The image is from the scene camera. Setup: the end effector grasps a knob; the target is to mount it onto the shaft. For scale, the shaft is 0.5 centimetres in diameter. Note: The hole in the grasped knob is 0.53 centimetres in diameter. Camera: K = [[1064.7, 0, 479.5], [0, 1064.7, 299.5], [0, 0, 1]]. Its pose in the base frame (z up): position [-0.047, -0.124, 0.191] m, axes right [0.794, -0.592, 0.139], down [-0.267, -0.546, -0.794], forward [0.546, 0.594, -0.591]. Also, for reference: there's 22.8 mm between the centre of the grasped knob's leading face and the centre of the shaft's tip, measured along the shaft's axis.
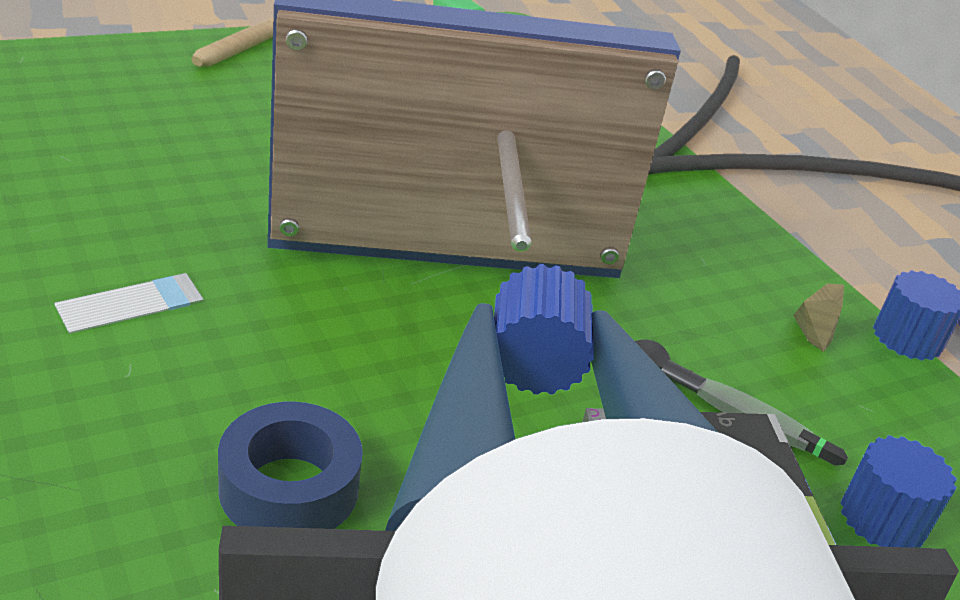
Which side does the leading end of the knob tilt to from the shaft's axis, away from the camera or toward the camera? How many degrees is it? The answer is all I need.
Away, 2.3°

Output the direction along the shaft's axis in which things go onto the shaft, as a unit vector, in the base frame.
[0.56, 0.83, 0.00]

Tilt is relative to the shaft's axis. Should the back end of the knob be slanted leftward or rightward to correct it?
It should be slanted rightward.

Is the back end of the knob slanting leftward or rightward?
It slants leftward.

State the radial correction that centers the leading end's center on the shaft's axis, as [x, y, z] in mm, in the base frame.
[-2.7, 1.8, 0.4]

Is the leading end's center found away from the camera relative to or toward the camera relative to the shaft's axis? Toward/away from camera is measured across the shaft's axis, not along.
Away

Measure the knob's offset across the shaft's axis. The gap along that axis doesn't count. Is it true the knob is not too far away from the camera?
No

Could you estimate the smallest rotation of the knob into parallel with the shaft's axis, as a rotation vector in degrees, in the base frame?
[0, 0, 7]
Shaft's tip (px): [521, 245]
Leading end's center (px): [543, 304]
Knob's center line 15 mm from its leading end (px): [542, 345]
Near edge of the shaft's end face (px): [521, 241]
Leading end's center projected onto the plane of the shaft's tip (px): [534, 248]
